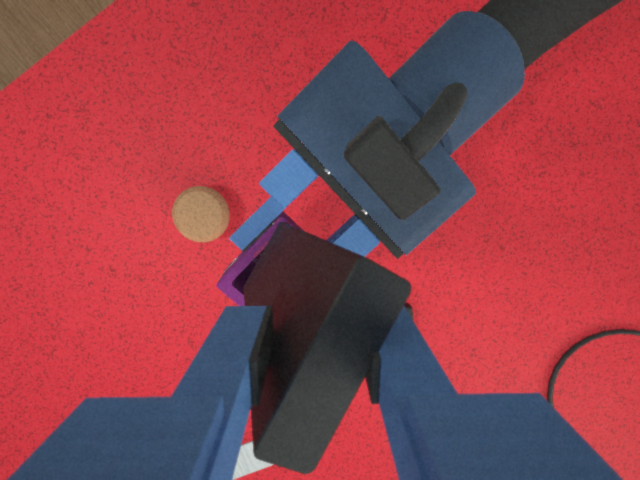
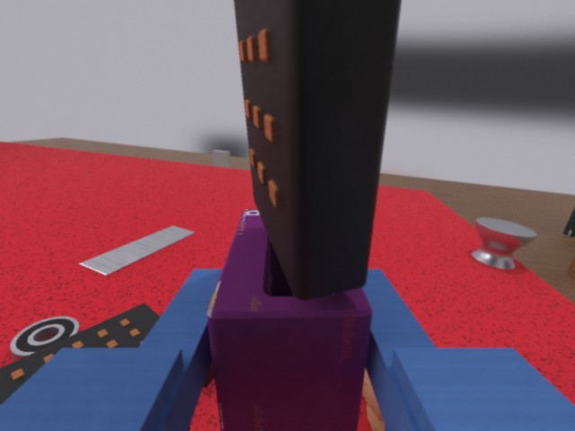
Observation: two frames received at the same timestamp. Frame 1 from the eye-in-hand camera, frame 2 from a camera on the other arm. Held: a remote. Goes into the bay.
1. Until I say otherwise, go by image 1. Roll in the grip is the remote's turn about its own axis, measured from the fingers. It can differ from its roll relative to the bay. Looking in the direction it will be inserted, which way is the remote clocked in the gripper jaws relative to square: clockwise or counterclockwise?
Clockwise
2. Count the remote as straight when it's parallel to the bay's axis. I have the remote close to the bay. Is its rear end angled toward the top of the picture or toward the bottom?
Top
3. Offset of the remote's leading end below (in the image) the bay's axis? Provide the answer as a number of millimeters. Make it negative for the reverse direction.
-4.4
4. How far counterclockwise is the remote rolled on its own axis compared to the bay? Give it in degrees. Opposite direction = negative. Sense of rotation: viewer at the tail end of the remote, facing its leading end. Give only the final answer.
14
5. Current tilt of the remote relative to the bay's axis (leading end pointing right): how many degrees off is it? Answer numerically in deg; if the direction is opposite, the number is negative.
-7
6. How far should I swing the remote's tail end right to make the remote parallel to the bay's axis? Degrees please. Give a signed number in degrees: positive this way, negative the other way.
-7
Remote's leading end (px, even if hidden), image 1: [272, 260]
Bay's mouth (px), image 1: [266, 264]
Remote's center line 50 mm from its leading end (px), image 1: [283, 279]
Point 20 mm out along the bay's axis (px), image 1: [264, 273]
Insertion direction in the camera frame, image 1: [-0.12, -0.18, 0.98]
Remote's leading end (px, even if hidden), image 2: [296, 232]
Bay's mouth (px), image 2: [295, 244]
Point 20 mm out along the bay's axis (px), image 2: [295, 174]
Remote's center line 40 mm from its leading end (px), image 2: [292, 54]
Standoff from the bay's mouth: 6.4 mm
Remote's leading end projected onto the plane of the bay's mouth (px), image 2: [296, 254]
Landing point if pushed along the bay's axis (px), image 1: [272, 257]
